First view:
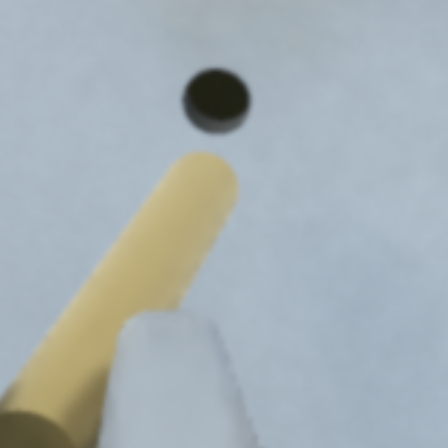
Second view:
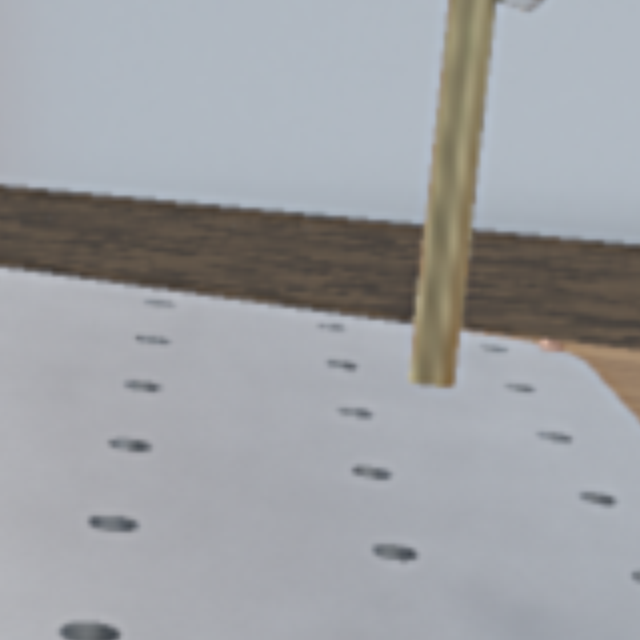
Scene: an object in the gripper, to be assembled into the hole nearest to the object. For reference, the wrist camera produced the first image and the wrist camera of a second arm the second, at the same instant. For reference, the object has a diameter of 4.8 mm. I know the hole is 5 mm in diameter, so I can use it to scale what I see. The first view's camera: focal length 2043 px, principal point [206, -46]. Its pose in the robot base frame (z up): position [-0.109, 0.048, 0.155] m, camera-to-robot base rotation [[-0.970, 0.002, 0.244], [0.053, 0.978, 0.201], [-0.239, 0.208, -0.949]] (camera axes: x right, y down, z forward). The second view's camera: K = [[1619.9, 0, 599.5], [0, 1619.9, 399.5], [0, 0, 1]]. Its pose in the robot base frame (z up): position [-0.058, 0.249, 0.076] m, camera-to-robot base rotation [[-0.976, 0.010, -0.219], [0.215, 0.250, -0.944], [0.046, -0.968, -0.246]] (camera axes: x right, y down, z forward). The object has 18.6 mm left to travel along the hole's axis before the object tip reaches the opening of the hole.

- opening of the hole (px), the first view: [216, 101]
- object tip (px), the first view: [201, 188]
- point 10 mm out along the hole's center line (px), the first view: [202, 142]
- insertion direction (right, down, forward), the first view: [0.10, -0.21, 0.97]
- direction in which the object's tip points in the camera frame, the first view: [0.15, -0.12, 0.98]
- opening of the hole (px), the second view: [395, 552]
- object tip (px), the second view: [431, 383]
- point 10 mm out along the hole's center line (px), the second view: [410, 461]
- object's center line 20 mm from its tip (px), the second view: [452, 186]
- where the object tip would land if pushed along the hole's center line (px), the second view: [403, 554]
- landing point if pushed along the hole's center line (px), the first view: [228, 106]
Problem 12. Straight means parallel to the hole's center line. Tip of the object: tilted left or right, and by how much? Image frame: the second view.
Right by 3°
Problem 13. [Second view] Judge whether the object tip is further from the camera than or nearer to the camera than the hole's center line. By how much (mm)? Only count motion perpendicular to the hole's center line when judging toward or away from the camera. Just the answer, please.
0.3 mm nearer
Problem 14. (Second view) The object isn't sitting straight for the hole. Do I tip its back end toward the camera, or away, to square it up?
Toward
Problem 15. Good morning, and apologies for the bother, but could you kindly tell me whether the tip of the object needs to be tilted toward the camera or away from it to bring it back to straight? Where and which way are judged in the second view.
Away
